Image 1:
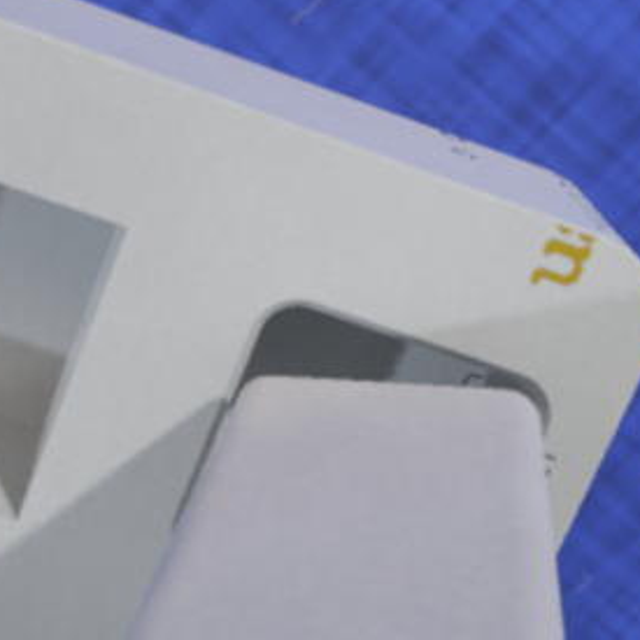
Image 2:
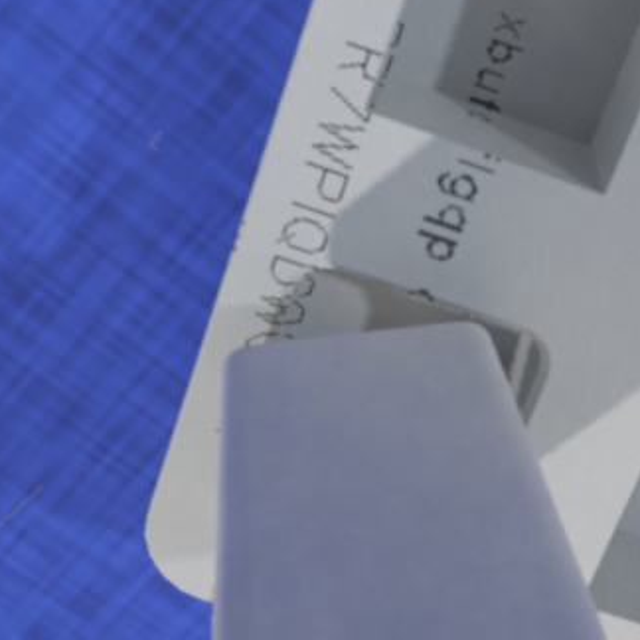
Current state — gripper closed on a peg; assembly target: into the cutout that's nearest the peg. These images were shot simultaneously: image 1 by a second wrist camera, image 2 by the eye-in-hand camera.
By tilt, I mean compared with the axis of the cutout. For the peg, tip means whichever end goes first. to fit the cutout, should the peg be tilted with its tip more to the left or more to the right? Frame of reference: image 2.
right
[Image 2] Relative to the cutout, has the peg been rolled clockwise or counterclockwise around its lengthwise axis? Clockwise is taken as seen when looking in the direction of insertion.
counterclockwise
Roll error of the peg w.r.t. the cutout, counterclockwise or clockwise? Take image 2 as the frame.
counterclockwise
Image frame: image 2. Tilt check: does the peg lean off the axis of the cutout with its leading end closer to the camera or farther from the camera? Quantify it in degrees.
closer, 2°
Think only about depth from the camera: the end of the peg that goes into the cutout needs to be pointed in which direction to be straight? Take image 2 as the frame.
Away from the camera
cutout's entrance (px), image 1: [359, 475]
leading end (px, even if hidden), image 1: [385, 519]
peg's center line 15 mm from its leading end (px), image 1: [371, 614]
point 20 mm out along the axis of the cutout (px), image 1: [388, 618]
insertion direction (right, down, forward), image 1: [-0.01, -0.23, 0.97]
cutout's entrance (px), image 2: [386, 415]
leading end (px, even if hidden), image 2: [363, 439]
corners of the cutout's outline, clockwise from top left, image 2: [302, 262], [551, 345], [463, 555], [226, 482]
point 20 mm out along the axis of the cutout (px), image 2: [364, 536]
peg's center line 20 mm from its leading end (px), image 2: [387, 588]
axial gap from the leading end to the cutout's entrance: 5.8 mm
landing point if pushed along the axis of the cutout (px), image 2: [369, 409]
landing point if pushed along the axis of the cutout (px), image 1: [377, 482]
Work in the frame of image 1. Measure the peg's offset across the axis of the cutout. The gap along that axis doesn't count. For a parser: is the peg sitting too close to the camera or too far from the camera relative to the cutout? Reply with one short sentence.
It is too far from the camera.
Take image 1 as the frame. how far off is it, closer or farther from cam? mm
farther, 1.0 mm
